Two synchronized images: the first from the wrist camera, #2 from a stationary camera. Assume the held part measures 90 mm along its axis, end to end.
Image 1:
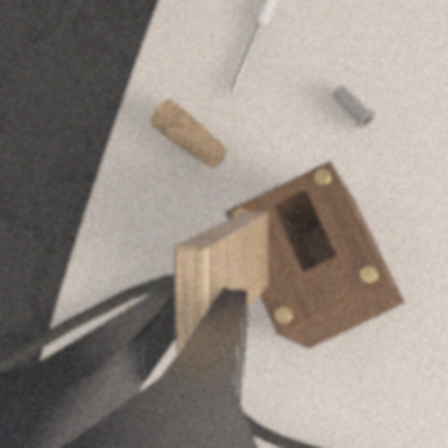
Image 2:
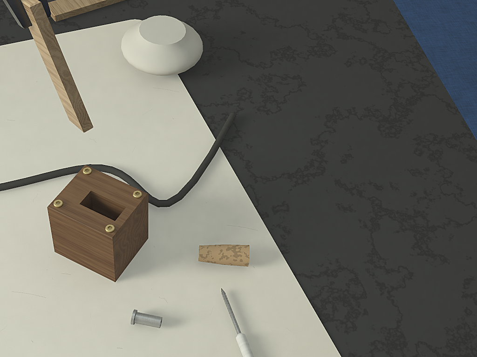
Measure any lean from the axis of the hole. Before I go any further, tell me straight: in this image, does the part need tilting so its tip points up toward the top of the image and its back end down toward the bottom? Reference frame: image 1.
No

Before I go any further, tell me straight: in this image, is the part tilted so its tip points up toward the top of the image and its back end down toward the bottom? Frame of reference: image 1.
Yes

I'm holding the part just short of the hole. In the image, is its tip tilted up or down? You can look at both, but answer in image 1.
Up

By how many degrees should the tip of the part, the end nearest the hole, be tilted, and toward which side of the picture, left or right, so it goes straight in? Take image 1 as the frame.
7° to the right

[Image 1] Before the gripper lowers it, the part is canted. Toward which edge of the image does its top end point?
Right

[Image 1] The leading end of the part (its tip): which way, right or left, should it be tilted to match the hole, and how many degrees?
Right, 7°

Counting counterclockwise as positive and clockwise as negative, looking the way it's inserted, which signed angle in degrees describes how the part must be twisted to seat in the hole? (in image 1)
27°

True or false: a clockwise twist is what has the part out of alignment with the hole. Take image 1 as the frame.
True

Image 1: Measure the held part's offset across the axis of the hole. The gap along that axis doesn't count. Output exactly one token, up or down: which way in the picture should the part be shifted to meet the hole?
up

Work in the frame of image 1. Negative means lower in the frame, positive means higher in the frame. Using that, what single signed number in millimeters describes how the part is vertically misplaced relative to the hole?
-20.5 mm
